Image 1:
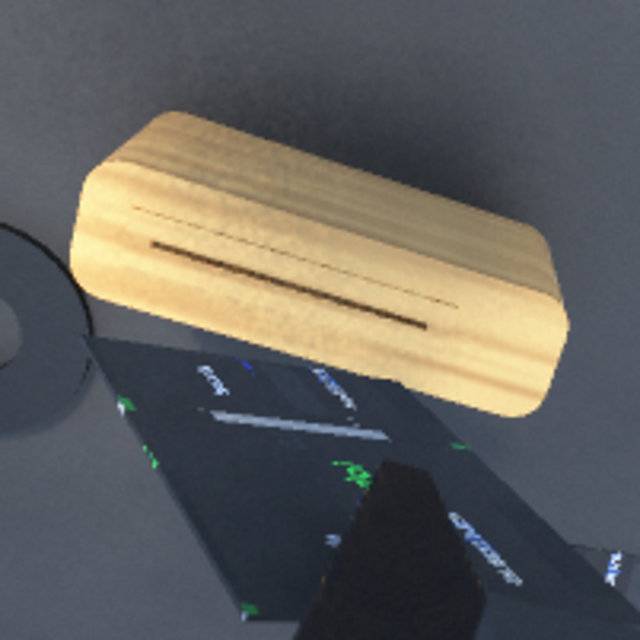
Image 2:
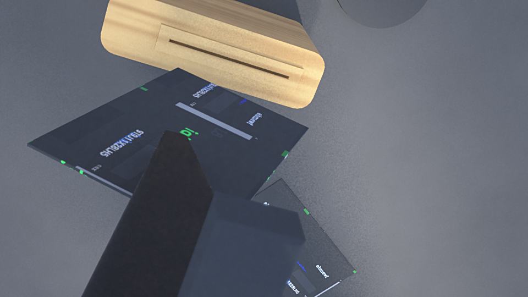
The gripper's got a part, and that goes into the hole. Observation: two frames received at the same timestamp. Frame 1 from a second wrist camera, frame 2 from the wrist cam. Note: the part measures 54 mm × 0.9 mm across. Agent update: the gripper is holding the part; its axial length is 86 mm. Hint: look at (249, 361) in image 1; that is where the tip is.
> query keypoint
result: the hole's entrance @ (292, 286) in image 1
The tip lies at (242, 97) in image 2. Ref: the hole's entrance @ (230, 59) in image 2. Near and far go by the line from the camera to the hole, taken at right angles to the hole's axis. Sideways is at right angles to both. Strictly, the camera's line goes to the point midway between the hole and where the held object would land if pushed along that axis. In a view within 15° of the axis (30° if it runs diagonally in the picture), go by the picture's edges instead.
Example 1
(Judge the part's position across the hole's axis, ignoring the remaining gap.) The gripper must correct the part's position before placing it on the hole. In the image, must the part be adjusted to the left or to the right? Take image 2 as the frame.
To the left
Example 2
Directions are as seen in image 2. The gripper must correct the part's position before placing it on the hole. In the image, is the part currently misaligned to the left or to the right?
To the right
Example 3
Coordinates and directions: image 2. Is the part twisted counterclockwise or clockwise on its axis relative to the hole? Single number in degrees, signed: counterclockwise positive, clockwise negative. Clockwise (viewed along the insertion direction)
0
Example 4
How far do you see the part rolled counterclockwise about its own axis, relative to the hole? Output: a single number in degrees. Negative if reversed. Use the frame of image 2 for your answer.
0
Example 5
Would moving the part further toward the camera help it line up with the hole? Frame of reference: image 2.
Yes
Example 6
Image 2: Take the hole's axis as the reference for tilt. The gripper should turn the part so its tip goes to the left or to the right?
So the tip goes to the left.
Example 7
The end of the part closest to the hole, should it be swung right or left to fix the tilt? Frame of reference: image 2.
It should be swung left.
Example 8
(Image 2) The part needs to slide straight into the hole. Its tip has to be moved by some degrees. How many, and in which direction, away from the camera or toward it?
8 degrees, toward the camera.
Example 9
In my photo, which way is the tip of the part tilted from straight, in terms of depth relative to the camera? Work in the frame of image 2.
Away from the camera
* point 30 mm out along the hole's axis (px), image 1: (274, 334)
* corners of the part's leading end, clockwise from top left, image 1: (89, 335), (391, 379), (389, 384), (88, 340)
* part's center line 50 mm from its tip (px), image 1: (359, 491)
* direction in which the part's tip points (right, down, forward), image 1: [-0.49, -0.43, 0.75]
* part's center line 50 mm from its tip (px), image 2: (183, 142)
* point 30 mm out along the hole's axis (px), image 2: (234, 82)
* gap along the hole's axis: 45.9 mm
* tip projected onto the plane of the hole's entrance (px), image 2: (235, 60)
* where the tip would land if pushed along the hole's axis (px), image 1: (281, 283)
